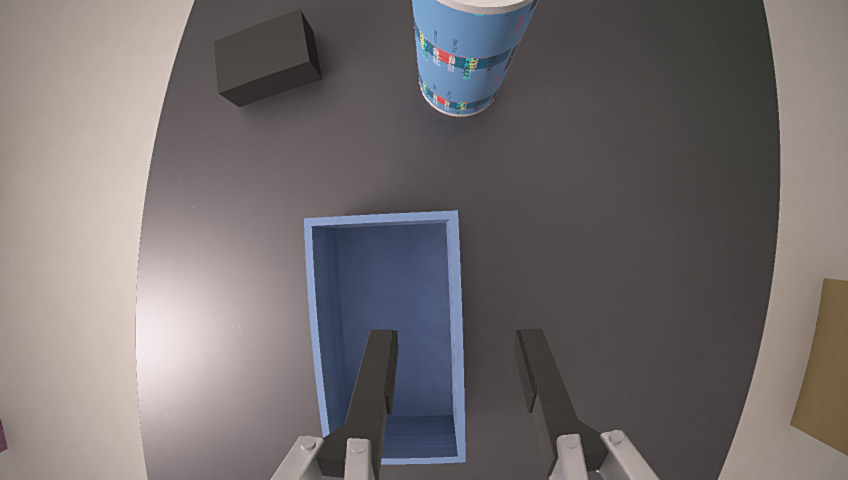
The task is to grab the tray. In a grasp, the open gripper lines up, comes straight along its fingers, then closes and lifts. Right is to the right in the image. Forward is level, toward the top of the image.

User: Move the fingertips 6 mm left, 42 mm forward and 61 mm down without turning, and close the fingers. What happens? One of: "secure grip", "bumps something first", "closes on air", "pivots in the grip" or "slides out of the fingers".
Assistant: secure grip

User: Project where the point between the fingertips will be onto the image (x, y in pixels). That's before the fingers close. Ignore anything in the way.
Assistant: (440, 235)

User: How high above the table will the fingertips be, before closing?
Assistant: 37 mm

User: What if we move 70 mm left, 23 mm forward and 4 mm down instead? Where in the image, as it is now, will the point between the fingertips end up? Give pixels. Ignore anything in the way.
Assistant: (288, 280)

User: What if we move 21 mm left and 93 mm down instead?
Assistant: (414, 302)

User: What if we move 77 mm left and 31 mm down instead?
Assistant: (296, 320)

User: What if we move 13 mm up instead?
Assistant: (458, 349)

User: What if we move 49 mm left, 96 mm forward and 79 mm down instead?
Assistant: (366, 145)

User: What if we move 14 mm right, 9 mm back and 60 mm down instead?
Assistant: (474, 327)

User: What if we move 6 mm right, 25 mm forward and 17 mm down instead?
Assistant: (468, 274)
